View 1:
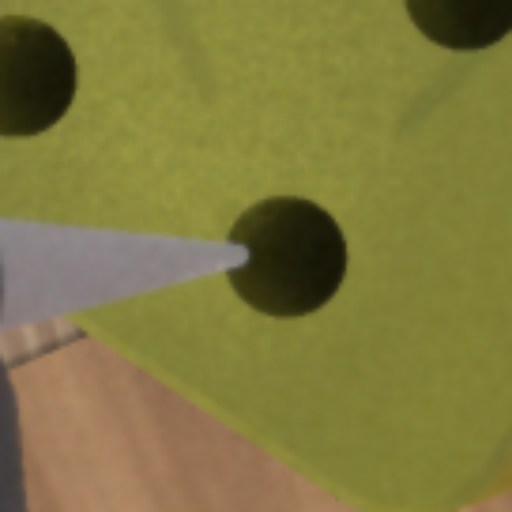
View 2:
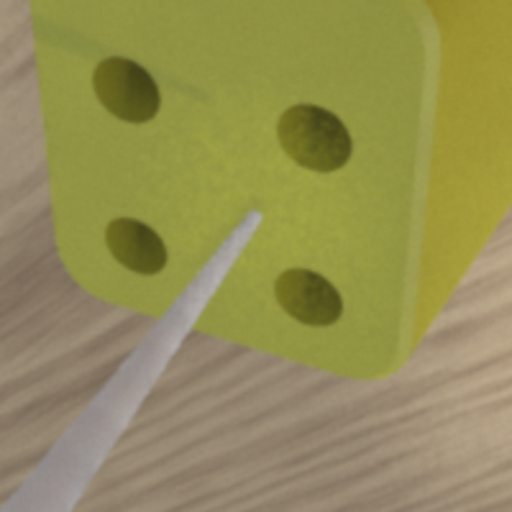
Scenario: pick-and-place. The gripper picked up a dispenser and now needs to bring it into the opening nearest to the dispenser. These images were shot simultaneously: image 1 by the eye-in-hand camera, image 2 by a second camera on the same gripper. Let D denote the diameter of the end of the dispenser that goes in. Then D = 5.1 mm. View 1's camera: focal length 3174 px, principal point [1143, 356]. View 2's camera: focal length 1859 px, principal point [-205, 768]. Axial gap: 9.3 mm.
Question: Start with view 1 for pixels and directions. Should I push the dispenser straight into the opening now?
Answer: Yes. It's lined up and straight, so slide it straight in.
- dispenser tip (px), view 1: [237, 255]
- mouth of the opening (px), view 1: [285, 256]
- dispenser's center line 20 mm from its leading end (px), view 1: [115, 265]
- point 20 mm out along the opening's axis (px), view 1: [172, 253]
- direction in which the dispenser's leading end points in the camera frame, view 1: [-0.04, -0.05, 1.00]
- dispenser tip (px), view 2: [255, 216]
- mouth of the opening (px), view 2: [314, 138]
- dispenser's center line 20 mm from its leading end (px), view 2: [123, 394]
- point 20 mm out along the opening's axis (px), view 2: [185, 312]
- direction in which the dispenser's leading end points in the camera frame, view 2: [0.56, -0.74, 0.39]
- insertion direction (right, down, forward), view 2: [0.56, -0.74, 0.36]
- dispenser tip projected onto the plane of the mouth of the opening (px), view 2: [313, 138]
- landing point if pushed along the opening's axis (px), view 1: [286, 256]
